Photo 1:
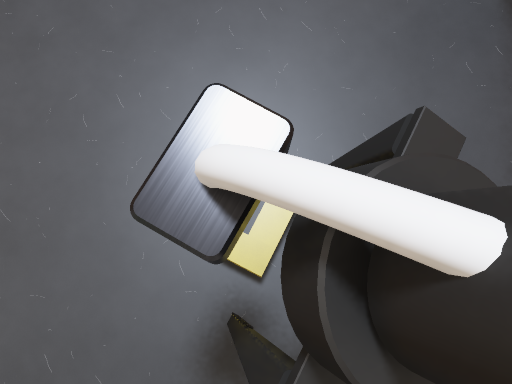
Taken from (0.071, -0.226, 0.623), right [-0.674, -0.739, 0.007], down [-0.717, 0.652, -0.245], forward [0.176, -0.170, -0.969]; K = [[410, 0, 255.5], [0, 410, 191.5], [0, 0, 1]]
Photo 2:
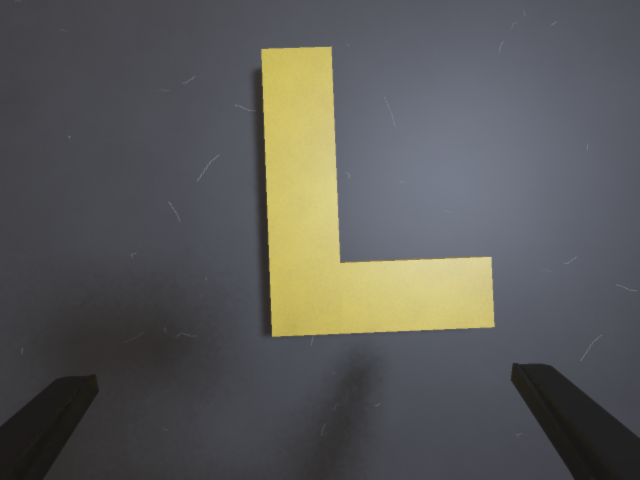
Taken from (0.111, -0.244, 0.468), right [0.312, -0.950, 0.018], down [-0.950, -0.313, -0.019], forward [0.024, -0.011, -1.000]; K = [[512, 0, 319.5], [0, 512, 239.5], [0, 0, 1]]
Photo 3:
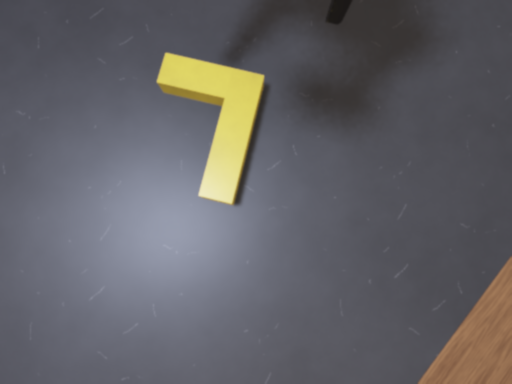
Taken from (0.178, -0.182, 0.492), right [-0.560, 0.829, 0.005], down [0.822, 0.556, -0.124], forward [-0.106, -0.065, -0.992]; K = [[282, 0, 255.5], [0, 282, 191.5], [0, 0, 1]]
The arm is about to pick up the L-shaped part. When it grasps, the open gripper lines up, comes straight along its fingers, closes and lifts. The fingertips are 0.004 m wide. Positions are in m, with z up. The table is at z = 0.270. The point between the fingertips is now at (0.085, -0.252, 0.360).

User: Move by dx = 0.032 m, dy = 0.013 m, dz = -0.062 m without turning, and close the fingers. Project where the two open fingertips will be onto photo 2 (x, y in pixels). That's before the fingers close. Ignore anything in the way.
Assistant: (169, 228) and (431, 223)

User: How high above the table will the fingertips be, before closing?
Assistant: 0.029 m

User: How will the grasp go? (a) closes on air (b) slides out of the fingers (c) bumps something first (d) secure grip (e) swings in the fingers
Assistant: a
